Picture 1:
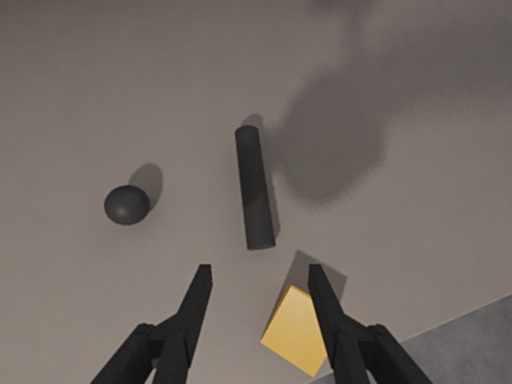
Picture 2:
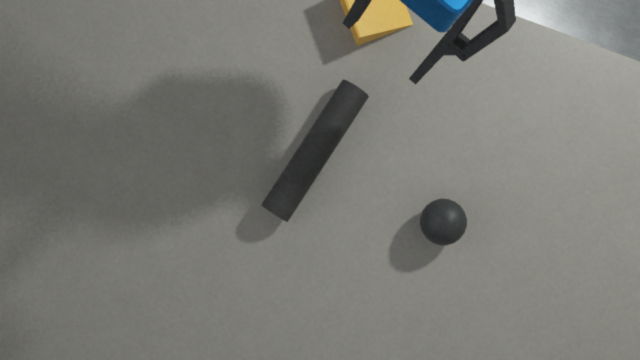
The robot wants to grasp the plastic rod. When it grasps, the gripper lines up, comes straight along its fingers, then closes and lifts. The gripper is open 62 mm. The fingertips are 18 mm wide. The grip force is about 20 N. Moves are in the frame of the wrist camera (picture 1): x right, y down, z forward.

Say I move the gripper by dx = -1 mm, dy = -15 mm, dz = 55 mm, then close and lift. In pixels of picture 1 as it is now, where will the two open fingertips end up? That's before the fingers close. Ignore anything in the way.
[223, 235] and [293, 235]

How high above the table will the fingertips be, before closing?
44 mm

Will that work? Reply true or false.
false

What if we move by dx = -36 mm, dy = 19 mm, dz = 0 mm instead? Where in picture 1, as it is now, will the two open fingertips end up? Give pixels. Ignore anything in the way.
[156, 305] and [252, 305]

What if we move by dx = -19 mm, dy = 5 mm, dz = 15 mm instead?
[188, 274] and [276, 274]
